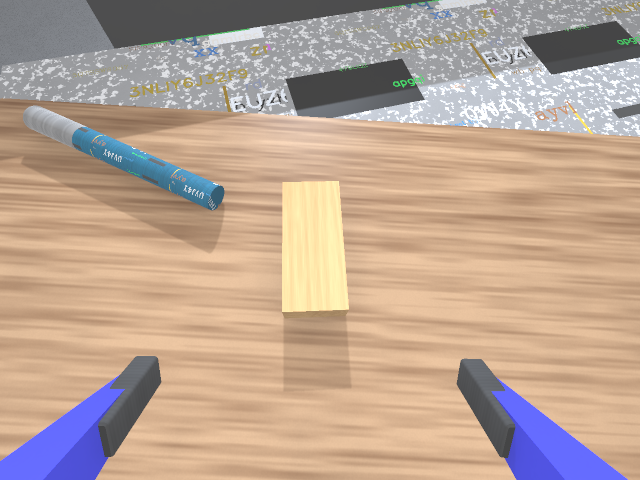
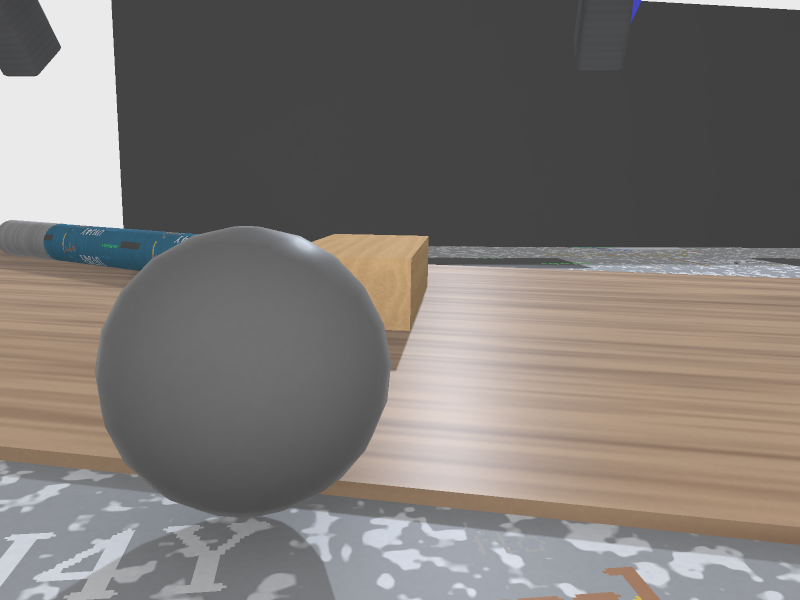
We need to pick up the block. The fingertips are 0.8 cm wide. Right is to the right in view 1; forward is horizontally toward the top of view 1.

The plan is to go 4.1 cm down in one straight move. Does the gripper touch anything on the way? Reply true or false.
false
